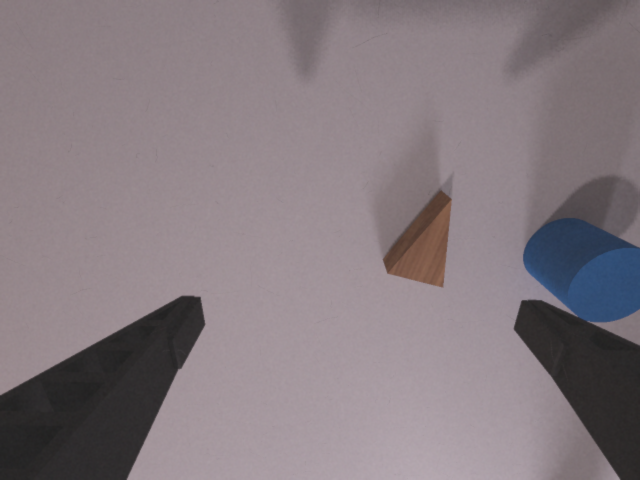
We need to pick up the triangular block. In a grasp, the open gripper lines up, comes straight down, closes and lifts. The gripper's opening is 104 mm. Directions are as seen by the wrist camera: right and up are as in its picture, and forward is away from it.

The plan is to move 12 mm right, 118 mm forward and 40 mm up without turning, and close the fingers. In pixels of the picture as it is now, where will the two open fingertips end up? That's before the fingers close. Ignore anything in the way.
(280, 216) and (431, 217)

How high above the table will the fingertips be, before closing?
3 mm

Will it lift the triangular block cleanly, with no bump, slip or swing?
No

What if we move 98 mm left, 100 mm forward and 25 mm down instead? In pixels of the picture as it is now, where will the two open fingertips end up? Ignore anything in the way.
(105, 316) and (267, 318)

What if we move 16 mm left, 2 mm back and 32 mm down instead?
(152, 406) and (470, 413)

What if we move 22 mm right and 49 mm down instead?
(268, 455) and (583, 463)

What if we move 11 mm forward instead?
(214, 303) and (497, 307)

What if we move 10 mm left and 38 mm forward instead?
(210, 292) and (442, 295)

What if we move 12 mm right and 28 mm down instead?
(238, 392) and (551, 398)

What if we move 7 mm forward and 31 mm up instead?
(210, 219) and (504, 221)

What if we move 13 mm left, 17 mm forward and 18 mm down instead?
(186, 348) and (456, 352)
